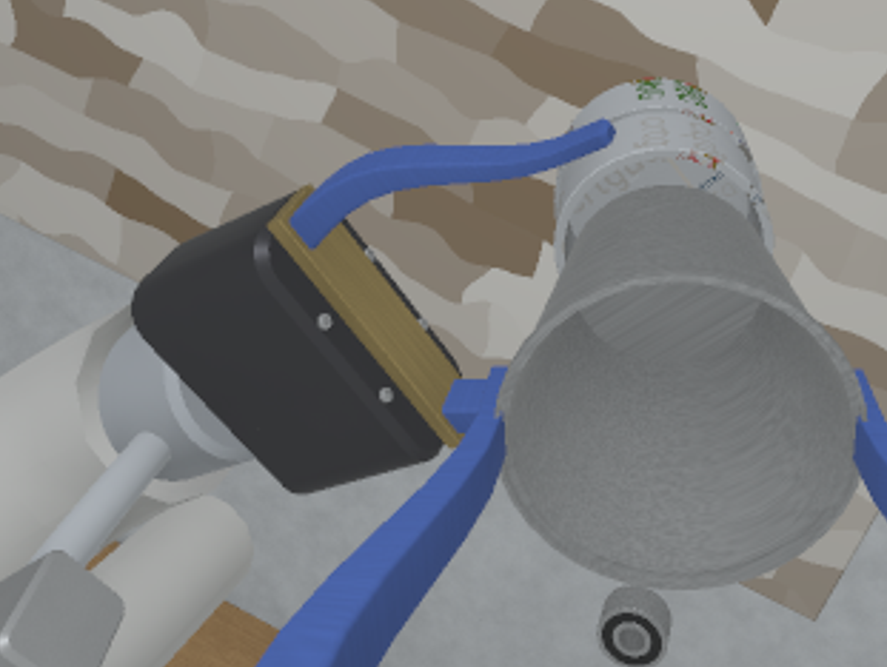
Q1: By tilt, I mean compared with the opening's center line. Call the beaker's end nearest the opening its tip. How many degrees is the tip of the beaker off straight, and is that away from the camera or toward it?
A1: 4°, away from the camera
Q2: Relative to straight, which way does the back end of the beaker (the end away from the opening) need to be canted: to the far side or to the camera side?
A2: Far side
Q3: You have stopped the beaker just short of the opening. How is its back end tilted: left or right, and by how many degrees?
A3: Left, 2°
